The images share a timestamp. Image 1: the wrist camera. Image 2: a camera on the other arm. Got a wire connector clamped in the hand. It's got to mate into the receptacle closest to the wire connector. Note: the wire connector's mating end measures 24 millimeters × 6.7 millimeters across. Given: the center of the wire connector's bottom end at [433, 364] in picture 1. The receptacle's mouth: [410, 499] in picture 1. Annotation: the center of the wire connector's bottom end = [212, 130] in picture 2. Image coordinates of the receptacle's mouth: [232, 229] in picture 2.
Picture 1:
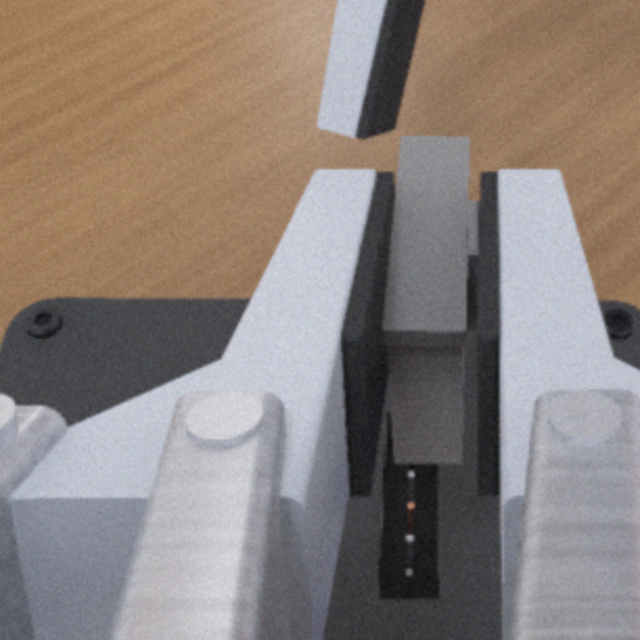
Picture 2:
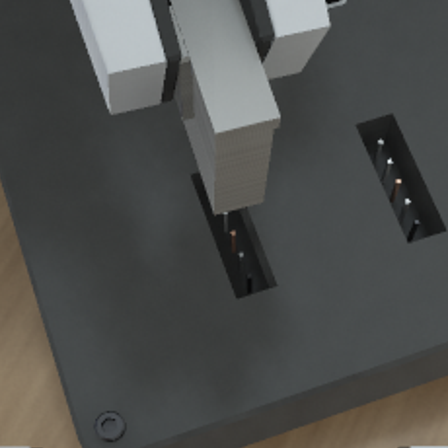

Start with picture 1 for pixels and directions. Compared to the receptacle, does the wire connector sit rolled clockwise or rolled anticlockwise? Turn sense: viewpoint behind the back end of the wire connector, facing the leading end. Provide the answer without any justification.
Clockwise
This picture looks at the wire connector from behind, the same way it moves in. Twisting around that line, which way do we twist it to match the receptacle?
Counterclockwise.
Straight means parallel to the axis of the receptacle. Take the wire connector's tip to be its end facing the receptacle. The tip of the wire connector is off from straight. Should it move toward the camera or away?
away
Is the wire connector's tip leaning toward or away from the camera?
It's leaning toward the camera.
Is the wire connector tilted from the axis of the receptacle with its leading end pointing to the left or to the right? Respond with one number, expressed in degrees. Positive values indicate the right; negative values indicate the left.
1.9
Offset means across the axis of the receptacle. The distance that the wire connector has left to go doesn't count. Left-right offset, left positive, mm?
-2.2 mm
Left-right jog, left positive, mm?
2.2 mm
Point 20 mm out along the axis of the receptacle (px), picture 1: [412, 410]
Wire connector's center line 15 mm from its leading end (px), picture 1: [431, 269]
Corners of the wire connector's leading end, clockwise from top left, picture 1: [408, 279], [466, 279], [462, 464], [394, 464]
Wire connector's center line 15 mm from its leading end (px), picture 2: [212, 60]
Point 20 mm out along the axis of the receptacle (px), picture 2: [230, 166]
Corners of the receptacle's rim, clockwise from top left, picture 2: [189, 174], [229, 162], [277, 285], [236, 299]
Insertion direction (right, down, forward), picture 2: [-0.03, 0.28, 0.96]
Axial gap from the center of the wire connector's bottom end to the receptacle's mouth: 29.6 mm
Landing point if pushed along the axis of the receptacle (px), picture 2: [219, 230]
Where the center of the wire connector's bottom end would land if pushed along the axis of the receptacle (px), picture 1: [428, 502]
